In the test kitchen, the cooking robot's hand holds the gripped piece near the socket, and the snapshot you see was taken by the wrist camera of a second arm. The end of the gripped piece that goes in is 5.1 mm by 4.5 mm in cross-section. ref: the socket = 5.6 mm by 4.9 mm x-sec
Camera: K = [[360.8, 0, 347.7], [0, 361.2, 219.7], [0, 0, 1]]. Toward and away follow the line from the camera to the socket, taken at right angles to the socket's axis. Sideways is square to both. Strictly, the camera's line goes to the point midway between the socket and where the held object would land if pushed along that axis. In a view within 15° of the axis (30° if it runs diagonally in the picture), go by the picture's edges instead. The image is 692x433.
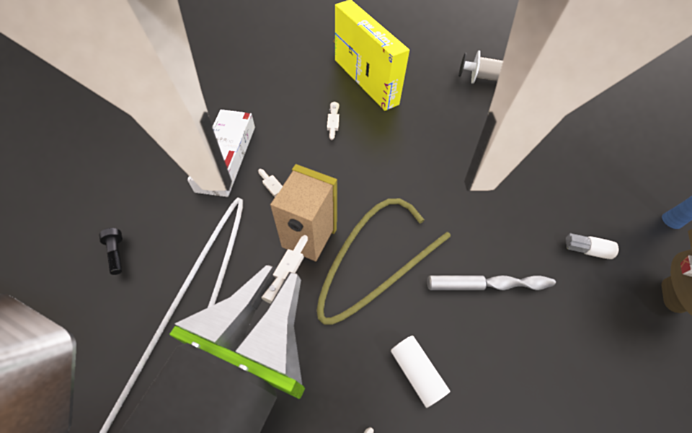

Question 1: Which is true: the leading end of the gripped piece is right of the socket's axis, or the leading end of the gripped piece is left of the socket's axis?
right
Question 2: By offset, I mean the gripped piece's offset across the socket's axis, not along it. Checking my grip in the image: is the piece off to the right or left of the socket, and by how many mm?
Right, 9.7 mm
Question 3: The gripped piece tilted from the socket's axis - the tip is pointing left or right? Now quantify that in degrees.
0.0°
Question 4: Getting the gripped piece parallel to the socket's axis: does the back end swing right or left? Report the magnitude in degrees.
0.0°
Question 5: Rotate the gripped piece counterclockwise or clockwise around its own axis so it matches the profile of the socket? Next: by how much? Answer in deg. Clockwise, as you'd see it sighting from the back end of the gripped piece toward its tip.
Can't tell exactly from this view: somewhere between 17.0° clockwise and 43.0° counterclockwise. I'd look again from closer, or from another side.
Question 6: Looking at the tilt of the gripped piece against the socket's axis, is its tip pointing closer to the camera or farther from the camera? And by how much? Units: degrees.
0.0°
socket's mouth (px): x=294, y=227
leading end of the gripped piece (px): x=305, y=236
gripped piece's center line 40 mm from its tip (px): x=276, y=287
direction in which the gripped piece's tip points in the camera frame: [0.40, -0.77, 0.49]
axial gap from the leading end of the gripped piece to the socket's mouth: 2.0 mm
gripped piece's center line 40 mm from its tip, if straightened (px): x=276, y=287
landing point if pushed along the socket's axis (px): x=307, y=233
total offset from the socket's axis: 9.8 mm
